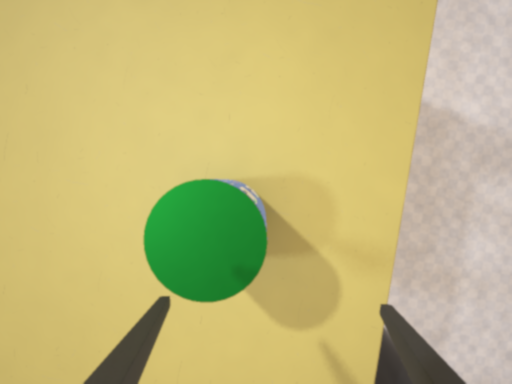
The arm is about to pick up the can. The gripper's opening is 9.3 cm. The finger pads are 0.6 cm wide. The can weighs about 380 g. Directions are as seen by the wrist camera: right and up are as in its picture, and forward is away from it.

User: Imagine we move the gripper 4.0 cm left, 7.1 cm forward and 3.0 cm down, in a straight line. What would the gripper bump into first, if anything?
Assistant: Nothing
